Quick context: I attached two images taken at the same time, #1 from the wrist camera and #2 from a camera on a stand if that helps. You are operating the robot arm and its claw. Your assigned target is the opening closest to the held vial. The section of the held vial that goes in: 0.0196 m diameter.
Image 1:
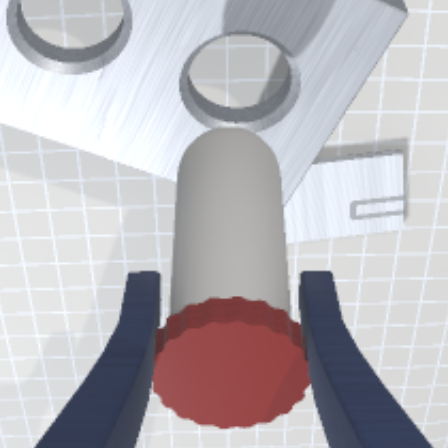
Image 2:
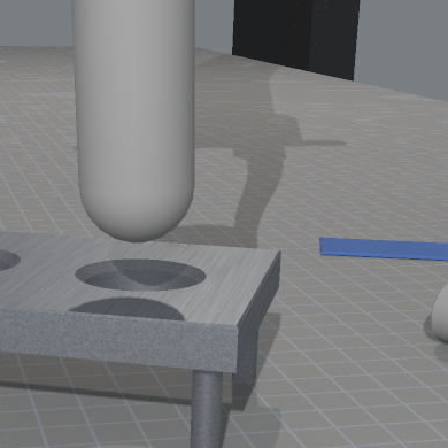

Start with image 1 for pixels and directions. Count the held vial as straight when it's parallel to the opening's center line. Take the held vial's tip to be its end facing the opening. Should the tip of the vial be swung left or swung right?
It should be swung left.

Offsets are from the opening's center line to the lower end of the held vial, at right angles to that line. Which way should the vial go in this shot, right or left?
It should go right.

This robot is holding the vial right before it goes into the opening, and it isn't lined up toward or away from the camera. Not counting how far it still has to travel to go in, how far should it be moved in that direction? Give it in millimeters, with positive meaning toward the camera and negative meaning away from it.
+9.4 mm

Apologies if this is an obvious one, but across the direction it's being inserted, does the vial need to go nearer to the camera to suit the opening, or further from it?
nearer

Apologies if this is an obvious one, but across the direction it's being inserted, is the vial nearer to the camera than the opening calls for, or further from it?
further
